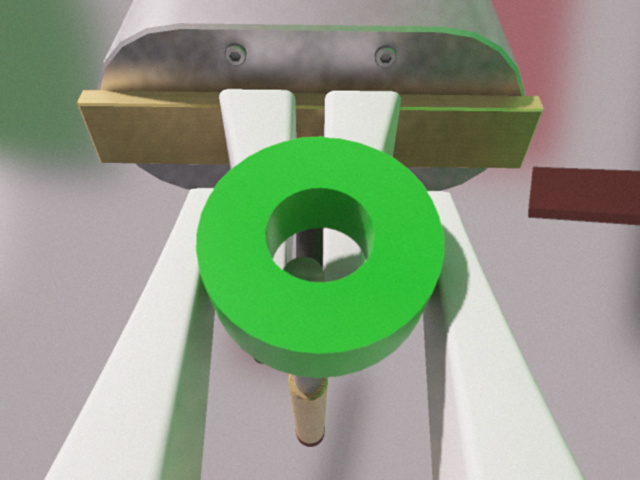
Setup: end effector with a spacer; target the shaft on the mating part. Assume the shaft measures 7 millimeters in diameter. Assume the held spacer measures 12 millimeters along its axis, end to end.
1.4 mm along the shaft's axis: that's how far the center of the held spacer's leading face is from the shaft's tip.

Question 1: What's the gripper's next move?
It's lined up and straight, so slide it straight on.
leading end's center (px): (319, 269)
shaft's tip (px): (303, 275)
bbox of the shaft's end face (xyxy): [281, 256, 324, 295]
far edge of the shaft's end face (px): (302, 256)
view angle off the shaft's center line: 26°
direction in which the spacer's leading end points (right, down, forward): [-0.01, 0.49, 0.87]
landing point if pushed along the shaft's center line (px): (319, 273)
